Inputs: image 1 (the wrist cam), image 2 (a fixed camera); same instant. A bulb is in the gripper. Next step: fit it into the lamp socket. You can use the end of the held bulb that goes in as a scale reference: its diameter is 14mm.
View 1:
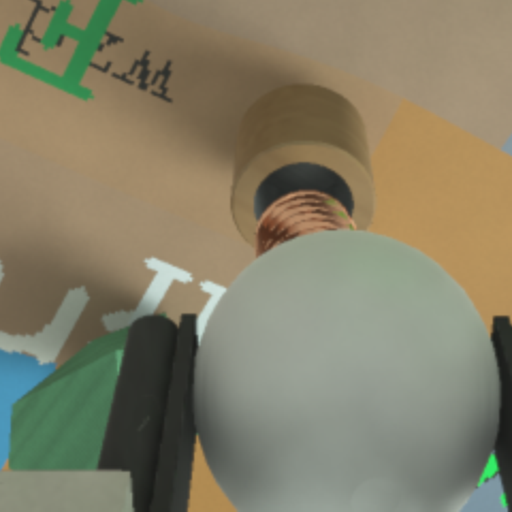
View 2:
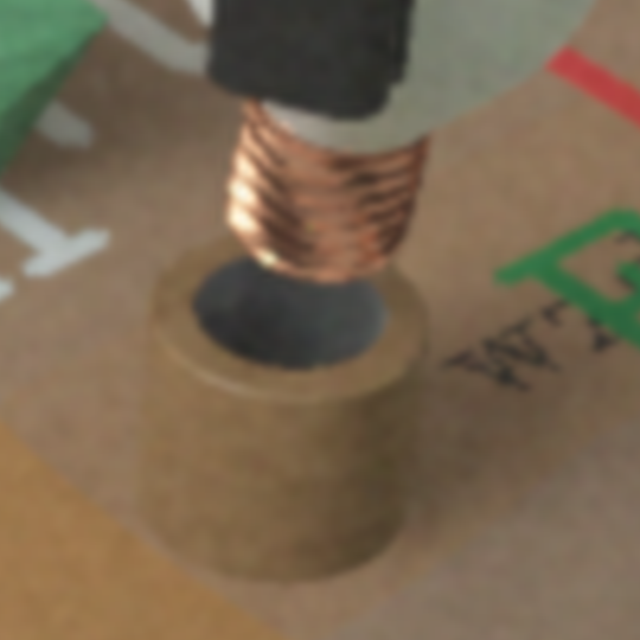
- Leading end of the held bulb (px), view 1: [303, 234]
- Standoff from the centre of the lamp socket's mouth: 8.9 mm
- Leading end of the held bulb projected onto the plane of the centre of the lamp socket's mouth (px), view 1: [303, 197]
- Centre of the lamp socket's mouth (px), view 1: [303, 205]
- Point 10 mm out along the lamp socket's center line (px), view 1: [304, 247]
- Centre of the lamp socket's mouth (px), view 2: [289, 310]
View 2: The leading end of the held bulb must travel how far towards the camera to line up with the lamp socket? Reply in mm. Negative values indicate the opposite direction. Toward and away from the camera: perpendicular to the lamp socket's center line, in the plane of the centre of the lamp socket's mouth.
-0.3
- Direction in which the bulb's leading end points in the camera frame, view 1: [-0.13, -0.26, 0.96]
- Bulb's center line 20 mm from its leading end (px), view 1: [326, 318]
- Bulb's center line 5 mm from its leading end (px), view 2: [328, 171]
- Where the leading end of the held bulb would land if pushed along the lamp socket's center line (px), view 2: [306, 314]
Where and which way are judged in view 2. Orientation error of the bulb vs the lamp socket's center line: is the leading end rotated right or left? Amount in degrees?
5.3° left
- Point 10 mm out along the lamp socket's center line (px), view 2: [300, 203]
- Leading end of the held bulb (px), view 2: [316, 218]
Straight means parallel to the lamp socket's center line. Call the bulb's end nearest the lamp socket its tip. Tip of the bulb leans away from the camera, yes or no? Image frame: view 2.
Yes
